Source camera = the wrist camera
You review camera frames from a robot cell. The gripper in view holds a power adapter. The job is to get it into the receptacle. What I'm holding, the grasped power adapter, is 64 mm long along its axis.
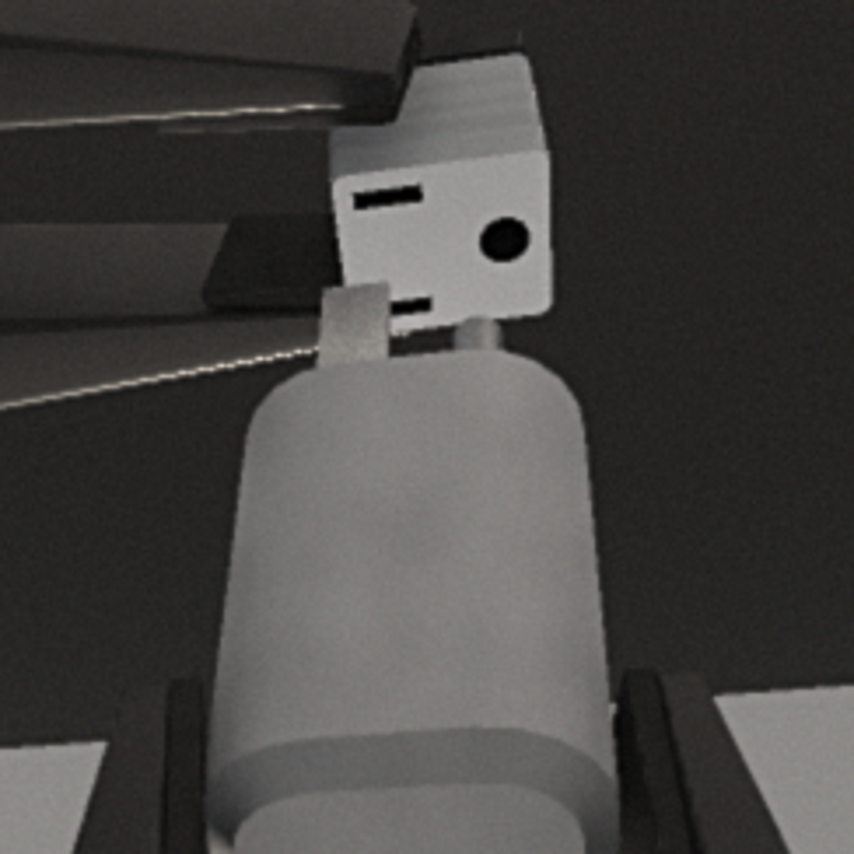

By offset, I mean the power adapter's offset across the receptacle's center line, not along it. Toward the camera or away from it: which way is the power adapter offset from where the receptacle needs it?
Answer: Away
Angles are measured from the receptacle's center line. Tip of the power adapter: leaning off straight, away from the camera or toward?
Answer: Away
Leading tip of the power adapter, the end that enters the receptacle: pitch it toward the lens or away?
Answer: Toward the lens
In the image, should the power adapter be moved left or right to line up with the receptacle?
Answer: Right
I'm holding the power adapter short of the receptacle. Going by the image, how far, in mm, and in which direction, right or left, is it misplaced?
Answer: 3.7 mm, left
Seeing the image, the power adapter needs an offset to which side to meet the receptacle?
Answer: The right
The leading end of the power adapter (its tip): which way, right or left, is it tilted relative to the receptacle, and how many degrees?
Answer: Right, 4°
